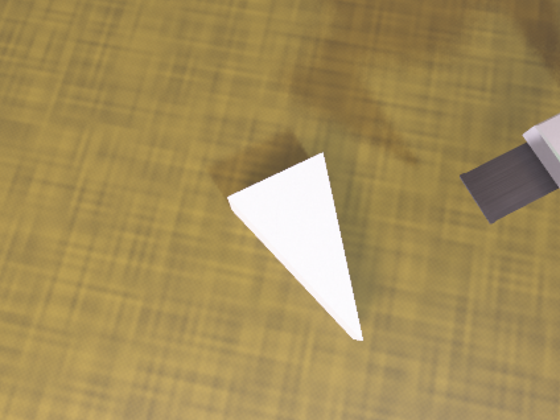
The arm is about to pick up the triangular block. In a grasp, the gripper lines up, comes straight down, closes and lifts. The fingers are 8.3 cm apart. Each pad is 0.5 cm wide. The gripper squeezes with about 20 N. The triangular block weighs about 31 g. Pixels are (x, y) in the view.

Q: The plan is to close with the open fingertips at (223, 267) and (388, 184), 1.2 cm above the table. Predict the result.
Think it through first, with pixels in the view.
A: Way in: clear.
The fingers overlap it by 0.7 cm from their tips.
Width at the pads: 3.3 cm
Once gripped, the pads press on it about 15° from head-on.
Weight: about 31 g
Center of mass: (301, 232), 0.1 cm horizontally from the middle of where it's gripped
The pads can hold that.
Answer: It's held firmly, and lifts cleanly.
